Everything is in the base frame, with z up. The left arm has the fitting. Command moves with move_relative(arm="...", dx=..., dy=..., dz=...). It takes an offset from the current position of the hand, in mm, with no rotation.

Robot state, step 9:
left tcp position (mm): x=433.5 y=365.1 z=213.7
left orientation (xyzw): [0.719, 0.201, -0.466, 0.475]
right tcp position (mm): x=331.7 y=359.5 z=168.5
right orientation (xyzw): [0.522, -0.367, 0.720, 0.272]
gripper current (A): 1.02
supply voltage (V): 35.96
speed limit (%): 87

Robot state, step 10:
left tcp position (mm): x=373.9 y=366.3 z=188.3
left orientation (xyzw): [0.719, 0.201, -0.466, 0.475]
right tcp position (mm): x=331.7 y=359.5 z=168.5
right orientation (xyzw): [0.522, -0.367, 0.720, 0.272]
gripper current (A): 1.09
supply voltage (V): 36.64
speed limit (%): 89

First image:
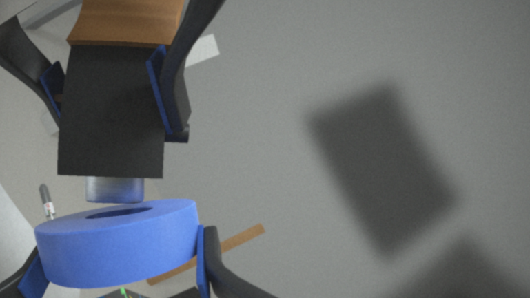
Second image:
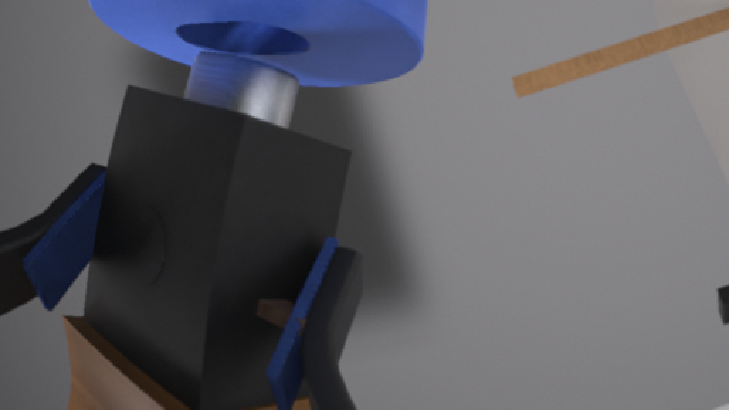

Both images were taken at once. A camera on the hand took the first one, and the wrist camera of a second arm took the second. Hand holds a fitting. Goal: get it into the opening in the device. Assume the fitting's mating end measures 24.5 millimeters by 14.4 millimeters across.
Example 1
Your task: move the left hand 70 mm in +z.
move_relative(arm="left", dx=0.0, dy=0.0, dz=70.0)

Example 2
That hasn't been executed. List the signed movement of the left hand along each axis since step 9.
x=-59.6 y=1.2 z=-25.4

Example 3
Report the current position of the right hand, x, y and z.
x=331.7 y=359.5 z=168.5

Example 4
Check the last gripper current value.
1.09 A
